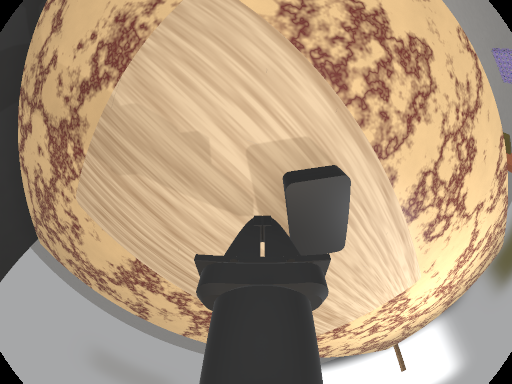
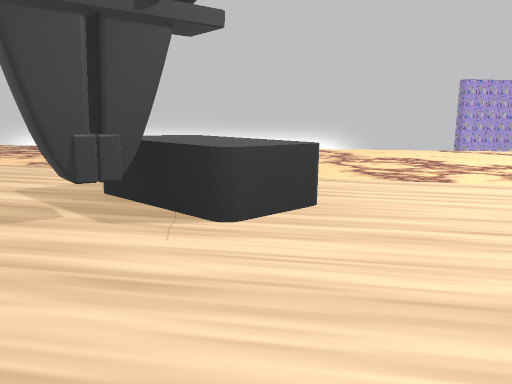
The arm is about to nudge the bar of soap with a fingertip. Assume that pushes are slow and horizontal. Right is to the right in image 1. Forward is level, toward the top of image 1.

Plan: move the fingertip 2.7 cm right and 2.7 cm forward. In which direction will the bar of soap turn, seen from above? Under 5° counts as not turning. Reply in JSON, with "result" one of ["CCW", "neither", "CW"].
{"result": "CW"}
